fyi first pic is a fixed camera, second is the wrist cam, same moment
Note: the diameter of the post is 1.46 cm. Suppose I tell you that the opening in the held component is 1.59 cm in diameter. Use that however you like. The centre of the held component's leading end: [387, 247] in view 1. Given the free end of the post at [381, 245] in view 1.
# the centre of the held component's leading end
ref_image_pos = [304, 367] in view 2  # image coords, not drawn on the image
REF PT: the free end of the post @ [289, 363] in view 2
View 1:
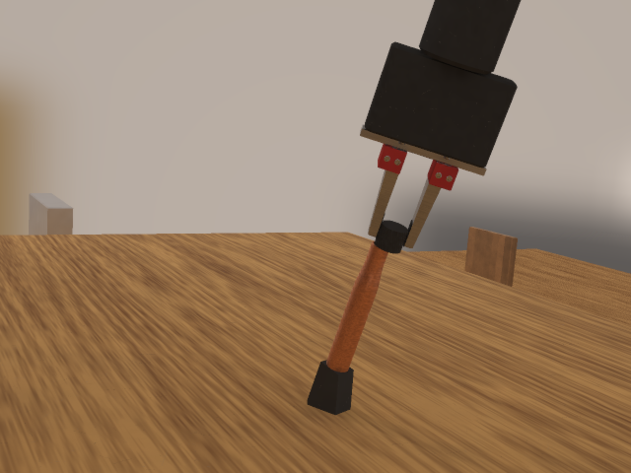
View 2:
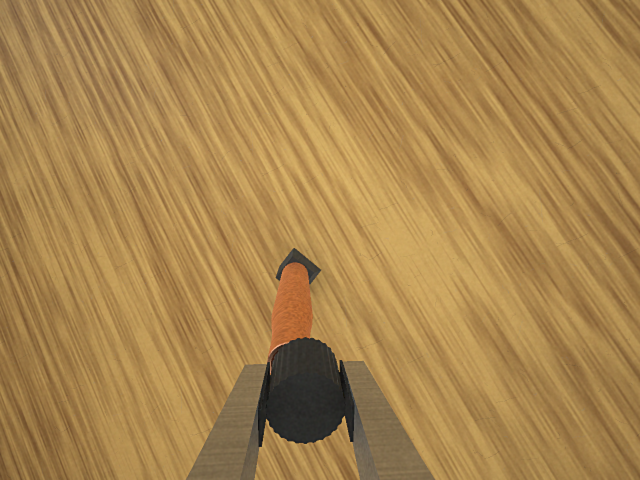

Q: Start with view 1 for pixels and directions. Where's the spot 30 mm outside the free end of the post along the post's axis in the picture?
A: [393, 209]

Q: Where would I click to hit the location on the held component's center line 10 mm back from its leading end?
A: [391, 235]

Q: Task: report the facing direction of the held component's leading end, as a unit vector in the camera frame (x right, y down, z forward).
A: [-0.29, 0.88, 0.36]

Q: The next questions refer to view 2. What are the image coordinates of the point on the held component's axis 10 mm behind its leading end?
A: [305, 388]

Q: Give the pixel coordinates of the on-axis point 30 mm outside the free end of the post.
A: [284, 442]

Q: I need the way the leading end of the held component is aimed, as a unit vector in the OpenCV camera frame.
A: [-0.07, -0.16, 0.98]

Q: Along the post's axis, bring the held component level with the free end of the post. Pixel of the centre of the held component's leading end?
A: [304, 366]

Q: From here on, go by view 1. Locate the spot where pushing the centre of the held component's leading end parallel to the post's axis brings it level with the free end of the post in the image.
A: [387, 247]

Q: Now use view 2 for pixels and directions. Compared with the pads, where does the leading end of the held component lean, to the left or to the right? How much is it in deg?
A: 0 deg

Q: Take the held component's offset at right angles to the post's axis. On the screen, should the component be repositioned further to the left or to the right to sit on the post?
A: It should be repositioned further to the left.

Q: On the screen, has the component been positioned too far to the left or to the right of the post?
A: It has been positioned too far to the right.

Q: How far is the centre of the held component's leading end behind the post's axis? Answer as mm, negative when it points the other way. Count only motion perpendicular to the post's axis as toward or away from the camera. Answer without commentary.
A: 1.2

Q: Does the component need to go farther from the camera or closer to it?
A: Closer to the camera, by 1.2 mm.

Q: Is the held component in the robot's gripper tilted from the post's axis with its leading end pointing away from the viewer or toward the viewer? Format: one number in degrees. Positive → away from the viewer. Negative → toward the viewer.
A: -2
